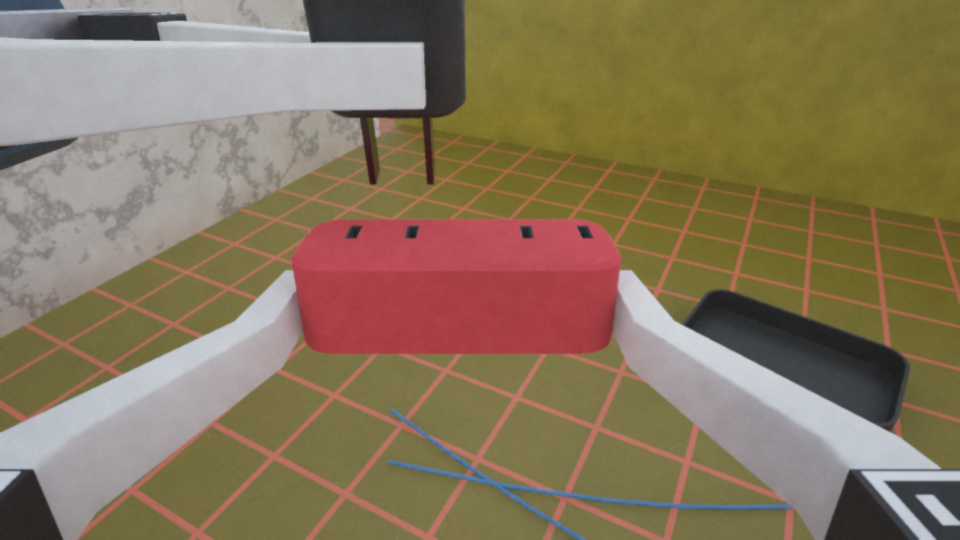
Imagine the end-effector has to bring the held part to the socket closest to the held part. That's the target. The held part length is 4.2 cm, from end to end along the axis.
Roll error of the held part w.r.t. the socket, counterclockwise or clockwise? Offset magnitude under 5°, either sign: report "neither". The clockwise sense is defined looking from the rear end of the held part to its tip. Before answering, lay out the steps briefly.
Across its tip, its midline runs from [371, 178] to [434, 178]
Matched to the socket, that would run from [371, 178] to [434, 178]
So it's rolled about 0°
=> neither
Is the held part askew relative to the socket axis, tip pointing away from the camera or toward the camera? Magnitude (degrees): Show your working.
If it were straight, the held part would be seen about 73° from end-on
It's seen about 58° from end-on
Its rear end leans 73 - 58 = 15° toward the camera, so its tip points away from the camera
=> Away, 15°
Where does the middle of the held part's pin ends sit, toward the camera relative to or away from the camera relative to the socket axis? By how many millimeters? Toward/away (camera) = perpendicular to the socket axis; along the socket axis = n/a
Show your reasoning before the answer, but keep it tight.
Tip at [403, 178], socket at [383, 231]
Gap along the axis ≈ 9.3 mm
Pushed straight in, it lands at [405, 216]
Its miss has a component of 14.0 px away from the camera
Scale that way ≈ 1.62 px/mm
Offset = 14.0 / 1.62 = 8.6 mm
=> Away, 8.6 mm
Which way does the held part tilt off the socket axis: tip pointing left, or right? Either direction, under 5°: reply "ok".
ok
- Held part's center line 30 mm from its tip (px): [389, 42]
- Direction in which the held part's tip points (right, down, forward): [0.00, 0.75, 0.66]
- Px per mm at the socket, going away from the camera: 1.7
